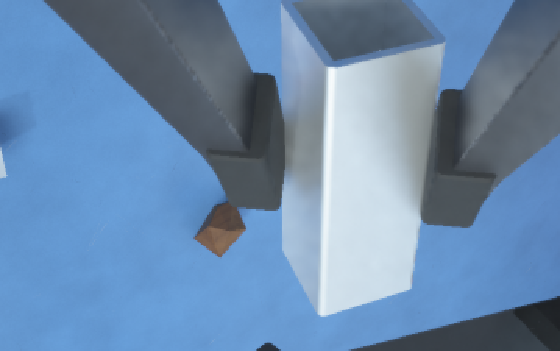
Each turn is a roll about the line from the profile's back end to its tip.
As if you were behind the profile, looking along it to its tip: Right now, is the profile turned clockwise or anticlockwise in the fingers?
Anticlockwise
